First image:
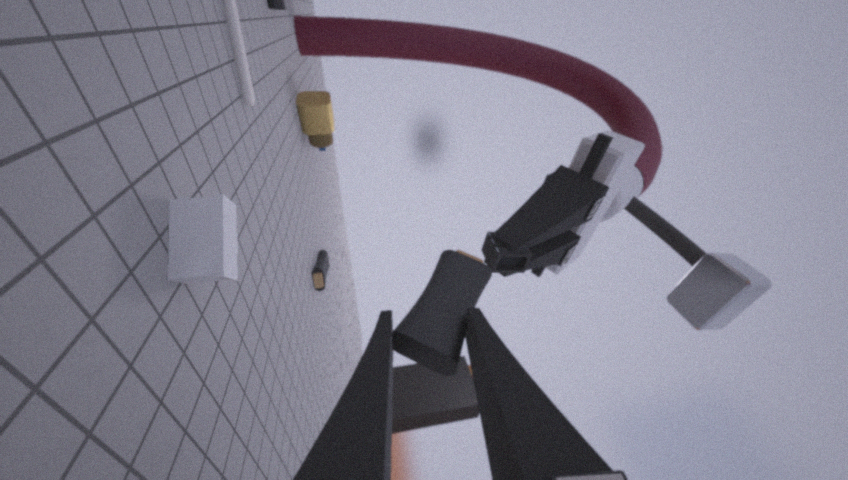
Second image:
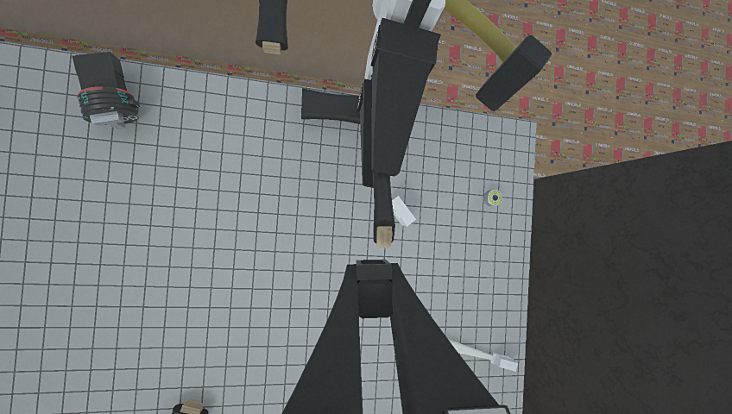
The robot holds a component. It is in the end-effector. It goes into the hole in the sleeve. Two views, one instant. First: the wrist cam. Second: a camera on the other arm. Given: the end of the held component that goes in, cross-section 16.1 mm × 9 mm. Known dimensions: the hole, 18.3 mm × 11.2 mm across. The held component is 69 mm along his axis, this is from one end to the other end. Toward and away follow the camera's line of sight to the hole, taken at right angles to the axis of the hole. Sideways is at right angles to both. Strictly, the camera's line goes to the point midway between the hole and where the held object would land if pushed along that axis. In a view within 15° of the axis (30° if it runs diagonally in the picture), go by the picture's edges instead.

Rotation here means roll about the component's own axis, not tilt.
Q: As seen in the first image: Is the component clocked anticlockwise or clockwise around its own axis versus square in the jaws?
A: clockwise
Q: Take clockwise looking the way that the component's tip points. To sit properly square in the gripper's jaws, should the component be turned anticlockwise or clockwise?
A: anticlockwise
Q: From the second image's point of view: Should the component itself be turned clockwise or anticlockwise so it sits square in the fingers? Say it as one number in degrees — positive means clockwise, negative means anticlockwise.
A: 13
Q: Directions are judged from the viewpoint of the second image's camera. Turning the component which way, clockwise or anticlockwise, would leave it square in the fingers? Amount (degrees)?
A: 13° clockwise
